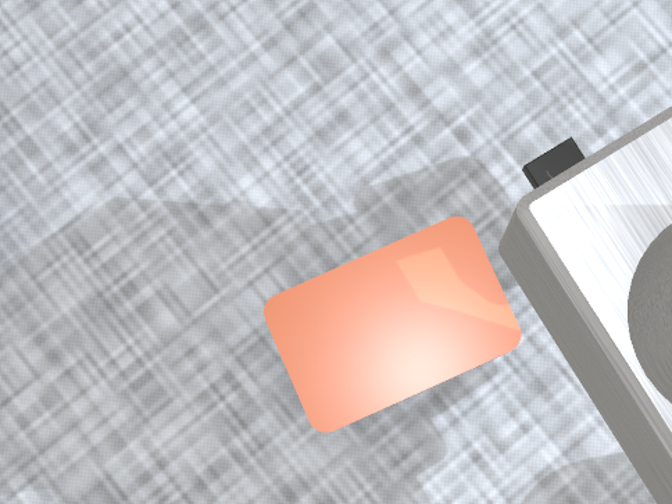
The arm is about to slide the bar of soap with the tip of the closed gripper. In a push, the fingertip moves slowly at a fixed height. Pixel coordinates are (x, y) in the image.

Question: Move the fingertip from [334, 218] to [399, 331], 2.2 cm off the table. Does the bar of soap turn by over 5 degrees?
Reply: No.
